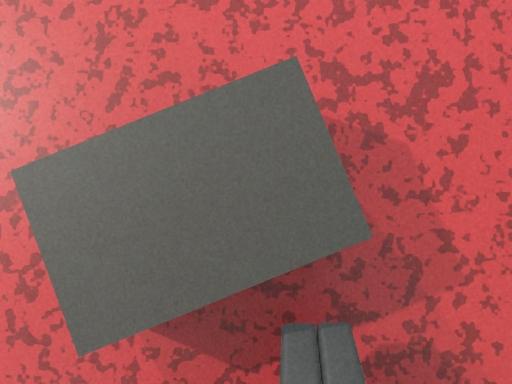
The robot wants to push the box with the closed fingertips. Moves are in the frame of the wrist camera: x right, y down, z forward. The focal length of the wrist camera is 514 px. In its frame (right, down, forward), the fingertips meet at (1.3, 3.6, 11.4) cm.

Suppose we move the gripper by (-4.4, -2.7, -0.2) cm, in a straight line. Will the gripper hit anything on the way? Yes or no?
Yes

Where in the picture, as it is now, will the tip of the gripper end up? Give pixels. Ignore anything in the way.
(114, 232)
